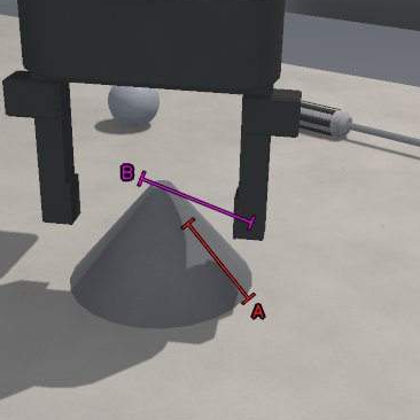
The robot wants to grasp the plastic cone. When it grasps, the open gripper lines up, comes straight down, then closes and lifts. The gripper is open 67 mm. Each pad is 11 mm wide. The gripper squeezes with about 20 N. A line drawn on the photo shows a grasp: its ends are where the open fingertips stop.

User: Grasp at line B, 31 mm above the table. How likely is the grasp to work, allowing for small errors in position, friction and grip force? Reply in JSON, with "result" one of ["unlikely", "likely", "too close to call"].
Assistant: {"result": "unlikely"}
